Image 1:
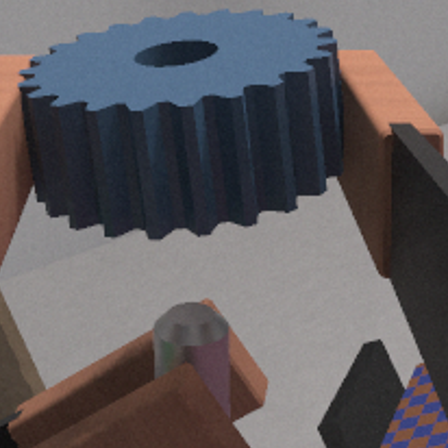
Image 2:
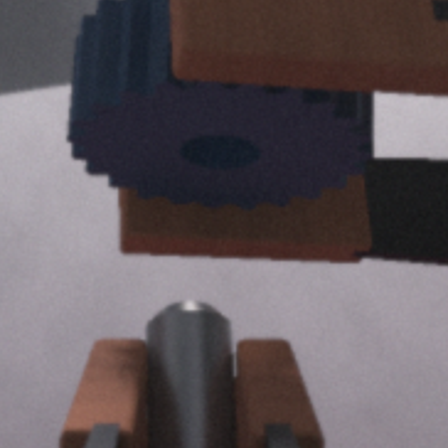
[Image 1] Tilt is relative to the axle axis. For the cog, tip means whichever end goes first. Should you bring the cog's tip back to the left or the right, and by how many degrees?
The left, 6.3°
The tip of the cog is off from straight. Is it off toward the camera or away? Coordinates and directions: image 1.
away
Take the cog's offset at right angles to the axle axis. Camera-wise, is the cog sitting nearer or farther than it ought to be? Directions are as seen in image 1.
nearer
